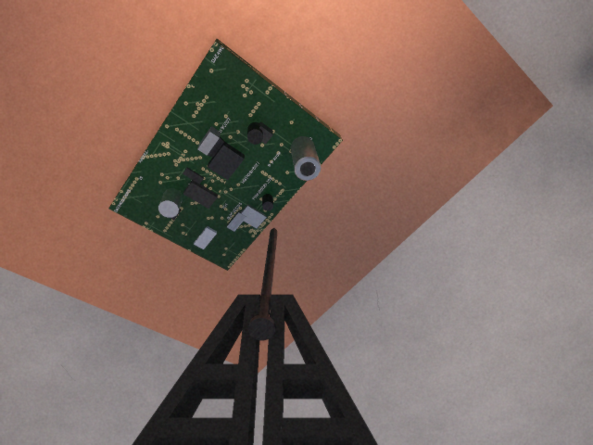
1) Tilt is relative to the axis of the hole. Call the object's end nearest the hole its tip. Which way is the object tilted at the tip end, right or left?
Right
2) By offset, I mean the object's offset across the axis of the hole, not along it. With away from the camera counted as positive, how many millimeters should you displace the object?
-8.1 mm
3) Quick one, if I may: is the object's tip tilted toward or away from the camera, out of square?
Away
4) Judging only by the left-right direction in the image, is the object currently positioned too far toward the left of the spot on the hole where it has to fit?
Yes
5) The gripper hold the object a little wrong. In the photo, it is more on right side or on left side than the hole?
Left side
